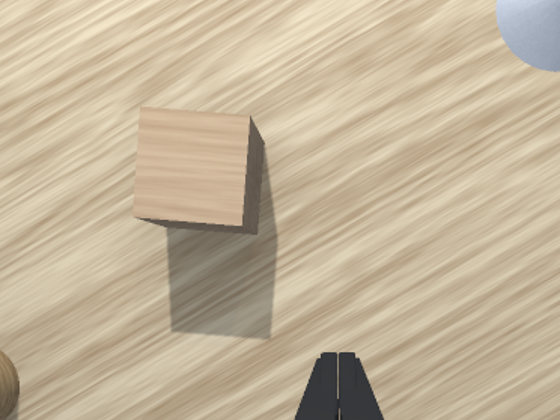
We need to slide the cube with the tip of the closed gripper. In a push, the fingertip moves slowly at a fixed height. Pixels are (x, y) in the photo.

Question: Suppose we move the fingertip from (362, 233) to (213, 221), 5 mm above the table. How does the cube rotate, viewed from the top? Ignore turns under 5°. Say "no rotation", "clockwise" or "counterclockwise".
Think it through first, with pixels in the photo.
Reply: In the photo, it goes mostly left.
The center of mass is at (204, 176). Projected to the push's height, it's at (212, 183).
The push's line passes below the center of mass.
Pushing left, below the center of mass, turns it clockwise.
Answer: clockwise
